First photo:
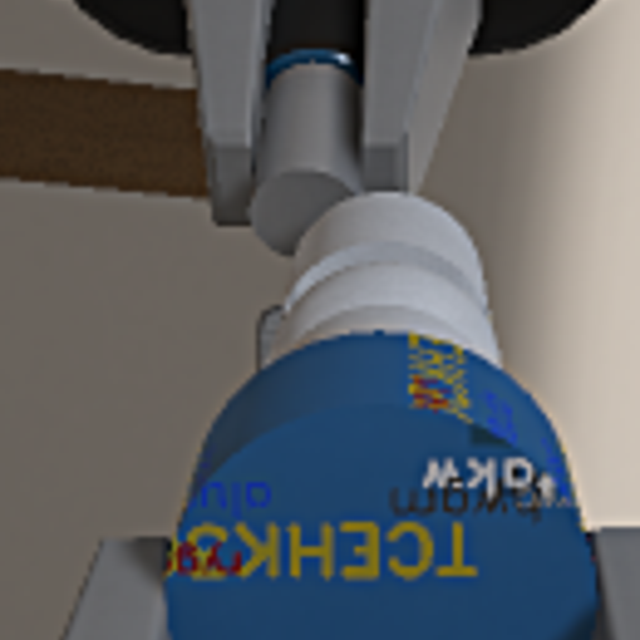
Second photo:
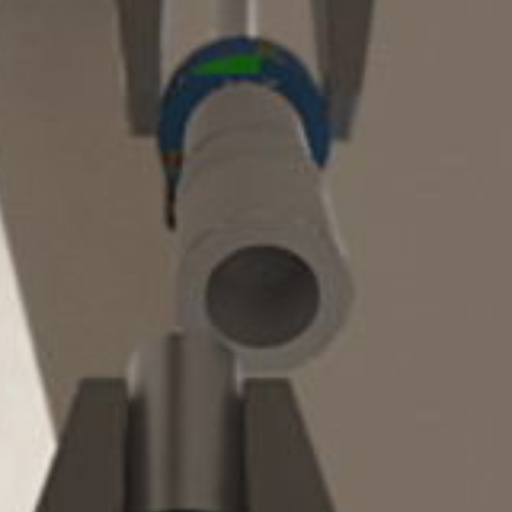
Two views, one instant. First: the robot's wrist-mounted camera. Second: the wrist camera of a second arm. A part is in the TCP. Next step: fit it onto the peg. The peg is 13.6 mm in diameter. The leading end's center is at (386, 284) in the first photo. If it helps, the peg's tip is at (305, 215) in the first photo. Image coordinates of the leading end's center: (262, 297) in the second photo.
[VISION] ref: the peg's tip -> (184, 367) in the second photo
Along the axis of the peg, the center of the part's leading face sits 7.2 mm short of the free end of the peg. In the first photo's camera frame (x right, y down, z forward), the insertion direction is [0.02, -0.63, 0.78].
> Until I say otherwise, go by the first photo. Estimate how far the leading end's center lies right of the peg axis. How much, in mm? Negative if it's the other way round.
10.1
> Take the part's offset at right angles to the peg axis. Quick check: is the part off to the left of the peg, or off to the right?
It's off to the right.
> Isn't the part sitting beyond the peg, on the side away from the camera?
Yes
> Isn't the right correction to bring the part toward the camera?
Yes
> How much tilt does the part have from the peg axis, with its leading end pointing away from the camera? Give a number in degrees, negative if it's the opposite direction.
21
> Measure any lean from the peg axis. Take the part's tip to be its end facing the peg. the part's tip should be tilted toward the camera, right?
yes
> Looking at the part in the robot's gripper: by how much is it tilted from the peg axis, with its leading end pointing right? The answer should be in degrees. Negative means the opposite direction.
1
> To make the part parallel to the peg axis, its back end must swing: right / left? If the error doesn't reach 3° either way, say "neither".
neither
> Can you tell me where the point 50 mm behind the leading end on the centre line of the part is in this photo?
(383, 451)
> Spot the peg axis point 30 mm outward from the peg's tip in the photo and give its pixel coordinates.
(290, 381)
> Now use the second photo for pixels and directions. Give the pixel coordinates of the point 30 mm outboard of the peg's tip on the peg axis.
(185, 203)
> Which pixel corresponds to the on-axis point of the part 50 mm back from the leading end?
(246, 164)
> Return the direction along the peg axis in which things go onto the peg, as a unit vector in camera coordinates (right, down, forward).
[-0.01, 0.70, -0.72]
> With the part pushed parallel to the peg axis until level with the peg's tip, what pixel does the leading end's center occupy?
(265, 342)
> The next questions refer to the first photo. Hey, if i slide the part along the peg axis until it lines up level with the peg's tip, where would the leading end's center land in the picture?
(387, 248)
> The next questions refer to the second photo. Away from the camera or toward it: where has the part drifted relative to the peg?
Toward it
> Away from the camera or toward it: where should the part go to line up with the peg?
Away from it
